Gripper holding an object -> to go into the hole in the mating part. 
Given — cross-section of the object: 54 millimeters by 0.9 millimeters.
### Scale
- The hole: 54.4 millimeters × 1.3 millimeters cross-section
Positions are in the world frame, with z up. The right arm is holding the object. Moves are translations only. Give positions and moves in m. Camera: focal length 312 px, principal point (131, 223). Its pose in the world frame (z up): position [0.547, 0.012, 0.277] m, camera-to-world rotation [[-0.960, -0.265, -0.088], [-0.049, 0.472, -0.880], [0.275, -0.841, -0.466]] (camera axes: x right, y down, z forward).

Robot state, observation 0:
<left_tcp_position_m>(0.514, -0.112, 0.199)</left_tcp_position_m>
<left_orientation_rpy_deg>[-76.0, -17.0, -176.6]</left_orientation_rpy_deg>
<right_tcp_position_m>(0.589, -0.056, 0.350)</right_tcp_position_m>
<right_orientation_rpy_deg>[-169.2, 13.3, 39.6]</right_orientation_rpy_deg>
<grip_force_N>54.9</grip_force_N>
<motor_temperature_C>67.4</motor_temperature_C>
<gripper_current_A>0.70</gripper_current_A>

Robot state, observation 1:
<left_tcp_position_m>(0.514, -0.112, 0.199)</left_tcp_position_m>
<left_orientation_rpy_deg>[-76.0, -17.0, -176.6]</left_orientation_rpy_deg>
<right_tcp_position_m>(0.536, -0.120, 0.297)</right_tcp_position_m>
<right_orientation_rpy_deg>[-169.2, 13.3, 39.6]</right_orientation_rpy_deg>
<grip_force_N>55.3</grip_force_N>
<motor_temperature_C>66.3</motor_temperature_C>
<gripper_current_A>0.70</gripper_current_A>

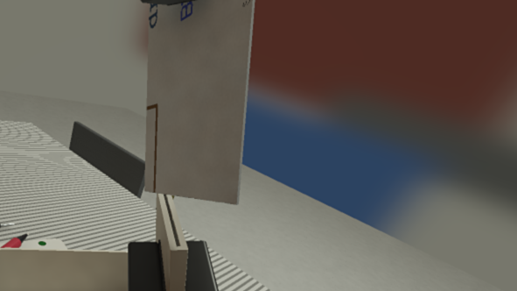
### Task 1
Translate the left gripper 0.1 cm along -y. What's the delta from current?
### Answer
(0.000, -0.001, 0.000)
